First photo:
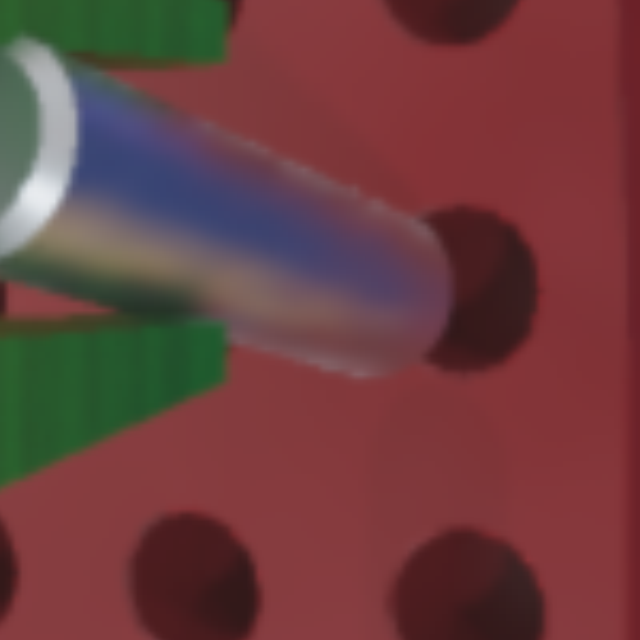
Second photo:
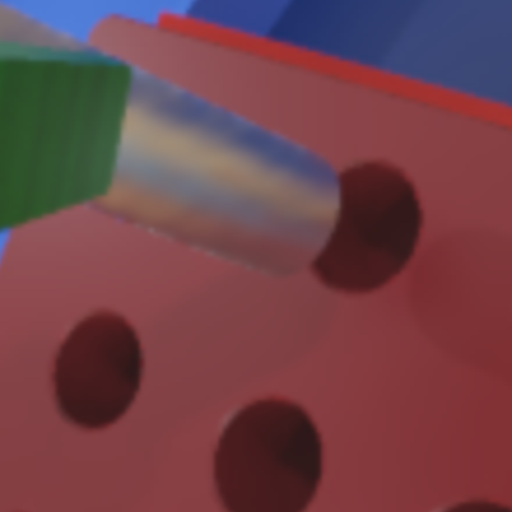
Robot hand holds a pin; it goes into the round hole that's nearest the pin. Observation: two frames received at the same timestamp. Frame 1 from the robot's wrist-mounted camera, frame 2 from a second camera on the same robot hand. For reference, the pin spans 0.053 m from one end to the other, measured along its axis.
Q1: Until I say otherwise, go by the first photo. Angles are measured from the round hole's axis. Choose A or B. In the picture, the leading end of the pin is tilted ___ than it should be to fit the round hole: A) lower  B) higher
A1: A
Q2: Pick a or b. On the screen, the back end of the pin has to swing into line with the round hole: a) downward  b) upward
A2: a
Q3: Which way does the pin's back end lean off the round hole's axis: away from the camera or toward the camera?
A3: toward
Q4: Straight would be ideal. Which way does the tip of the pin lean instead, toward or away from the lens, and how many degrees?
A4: Away from the lens, 2°
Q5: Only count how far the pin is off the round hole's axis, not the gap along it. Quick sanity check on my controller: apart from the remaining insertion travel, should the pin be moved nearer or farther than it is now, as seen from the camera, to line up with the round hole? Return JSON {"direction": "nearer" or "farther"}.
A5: {"direction": "nearer"}
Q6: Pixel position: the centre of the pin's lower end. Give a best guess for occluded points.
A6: (382, 296)
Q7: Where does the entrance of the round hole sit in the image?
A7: (458, 289)
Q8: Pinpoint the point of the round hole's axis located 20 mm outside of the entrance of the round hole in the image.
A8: (350, 302)
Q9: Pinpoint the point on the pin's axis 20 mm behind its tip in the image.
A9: (259, 251)
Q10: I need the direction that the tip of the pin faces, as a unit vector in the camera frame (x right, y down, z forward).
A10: [0.46, 0.21, 0.87]
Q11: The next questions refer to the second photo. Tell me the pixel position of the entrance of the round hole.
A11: (360, 225)
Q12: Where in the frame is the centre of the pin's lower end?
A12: (298, 217)
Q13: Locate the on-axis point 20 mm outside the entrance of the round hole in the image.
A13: (255, 180)
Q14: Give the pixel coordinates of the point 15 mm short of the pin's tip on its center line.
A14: (190, 171)
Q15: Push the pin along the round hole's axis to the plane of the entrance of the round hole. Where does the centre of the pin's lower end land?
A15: (353, 240)
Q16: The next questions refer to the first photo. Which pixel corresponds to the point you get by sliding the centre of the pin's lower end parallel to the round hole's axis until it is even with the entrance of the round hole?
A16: (440, 289)
